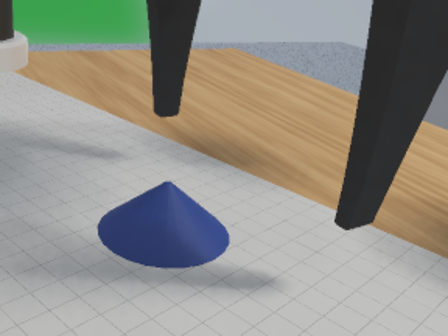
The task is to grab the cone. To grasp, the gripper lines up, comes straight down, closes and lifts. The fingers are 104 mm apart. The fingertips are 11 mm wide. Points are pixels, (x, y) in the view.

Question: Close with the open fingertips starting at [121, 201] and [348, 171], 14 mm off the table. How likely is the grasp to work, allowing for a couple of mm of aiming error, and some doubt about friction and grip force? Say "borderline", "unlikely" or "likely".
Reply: unlikely
